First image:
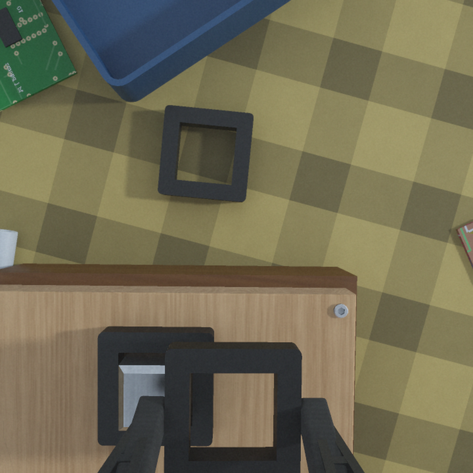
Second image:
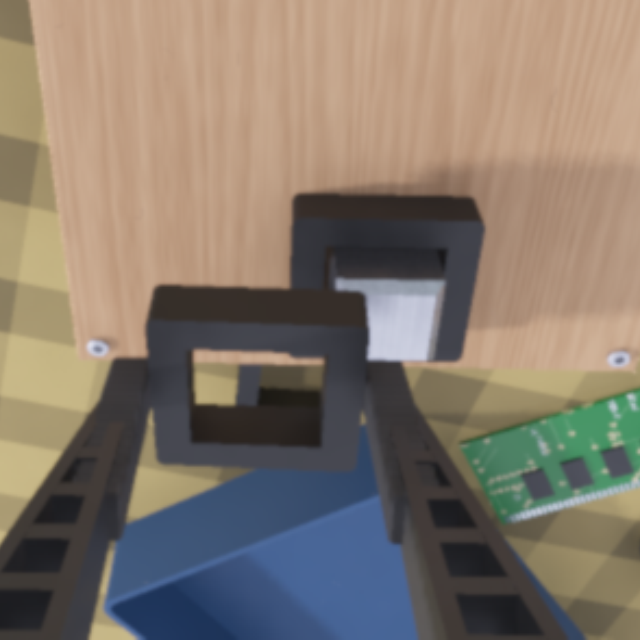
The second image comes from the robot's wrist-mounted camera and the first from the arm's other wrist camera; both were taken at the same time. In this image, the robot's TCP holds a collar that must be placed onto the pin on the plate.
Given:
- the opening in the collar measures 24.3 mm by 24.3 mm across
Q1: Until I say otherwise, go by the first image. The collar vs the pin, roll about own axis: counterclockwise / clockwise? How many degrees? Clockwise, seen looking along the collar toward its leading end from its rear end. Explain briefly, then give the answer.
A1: Across its leading end, its midline runs from [167, 405] to [296, 405]
Matched to the pin, that would run from [167, 405] to [296, 405]
So it's rolled about 0°
So: 0°
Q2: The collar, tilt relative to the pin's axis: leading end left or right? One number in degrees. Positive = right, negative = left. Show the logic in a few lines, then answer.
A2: Leading end at [232, 405]
10 mm back along its center line: [233, 418]
If it were straight, that would be at [232, 419]
The difference has a component of 0.4 px right
At about 3.64 px/mm, that's 0.4 / 3.64 = 0.1 mm
Its rear end leans asin(0.1 / 10) = 1° that way, so its leading end points left
So: -1
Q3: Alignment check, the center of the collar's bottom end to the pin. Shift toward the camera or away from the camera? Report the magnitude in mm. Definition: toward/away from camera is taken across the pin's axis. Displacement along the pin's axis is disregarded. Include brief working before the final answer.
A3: The first image: leading end at [232, 405], pin at [150, 400]
The second image: leading end at [258, 361], pin at [387, 328]
Let g be the gap along the axis, d the offset away from the first image's camera, and s the offset to the right in the first image
s ≈ 24.4 mm
In the first image it looks -7.1 mm out along the axis: 0.37 g + 0.91 d - 0.18 s = -7.1
In the second image it looks 2.8 mm out along the axis: 0.7 g - 0.66 d - 0.28 s = 2.8
Solving: g = 7.9 mm, d = -6.2 mm
So: away, 6.2 mm
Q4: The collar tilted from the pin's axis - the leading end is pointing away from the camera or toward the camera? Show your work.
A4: If it were straight, the collar would be seen about 21° from end-on
It's seen about 19° from end-on
Its rear end leans 21 - 19 = 2° toward the camera, so its leading end points away from the camera
So: away
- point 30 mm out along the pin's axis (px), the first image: [132, 444]
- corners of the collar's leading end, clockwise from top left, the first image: [168, 341], [297, 341], [295, 469], [167, 470]
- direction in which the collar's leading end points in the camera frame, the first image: [-0.03, -0.01, 1.00]
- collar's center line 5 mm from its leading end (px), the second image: [257, 382]
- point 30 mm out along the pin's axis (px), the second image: [410, 460]
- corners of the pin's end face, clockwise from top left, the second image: [347, 294], [435, 296], [426, 360], [342, 358]
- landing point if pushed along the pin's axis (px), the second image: [259, 331]
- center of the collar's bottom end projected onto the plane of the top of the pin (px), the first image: [232, 396]
